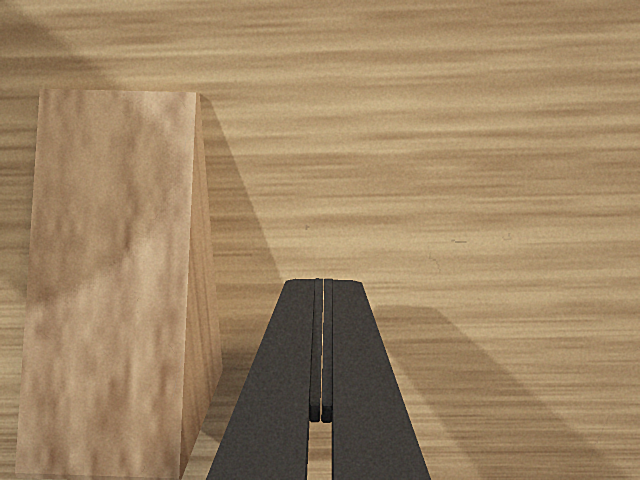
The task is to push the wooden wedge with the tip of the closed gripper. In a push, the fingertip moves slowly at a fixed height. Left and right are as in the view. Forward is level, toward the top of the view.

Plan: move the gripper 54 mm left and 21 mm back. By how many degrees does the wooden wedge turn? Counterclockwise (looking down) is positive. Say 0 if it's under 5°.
-20
